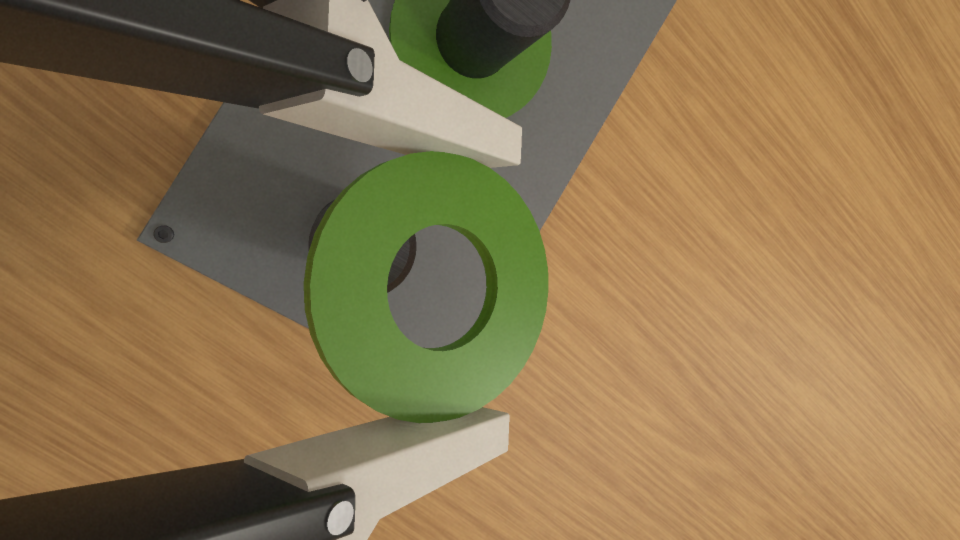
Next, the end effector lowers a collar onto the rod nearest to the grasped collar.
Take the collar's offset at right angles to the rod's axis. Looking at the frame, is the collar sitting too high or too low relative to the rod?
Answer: Too low
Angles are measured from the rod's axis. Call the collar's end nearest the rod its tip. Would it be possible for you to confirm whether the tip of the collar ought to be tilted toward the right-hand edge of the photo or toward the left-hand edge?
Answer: It ought to be tilted toward the right-hand edge.
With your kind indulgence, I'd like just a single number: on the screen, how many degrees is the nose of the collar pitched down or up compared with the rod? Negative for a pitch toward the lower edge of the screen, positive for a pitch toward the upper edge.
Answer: -4°
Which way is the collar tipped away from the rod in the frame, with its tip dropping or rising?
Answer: dropping
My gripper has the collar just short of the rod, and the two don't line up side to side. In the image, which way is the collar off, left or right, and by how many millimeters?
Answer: Right, 13 mm
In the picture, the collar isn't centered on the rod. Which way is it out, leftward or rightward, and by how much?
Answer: Rightward, 13 mm
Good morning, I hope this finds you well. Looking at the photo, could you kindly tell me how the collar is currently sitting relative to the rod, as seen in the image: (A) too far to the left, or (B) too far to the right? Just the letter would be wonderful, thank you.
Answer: B
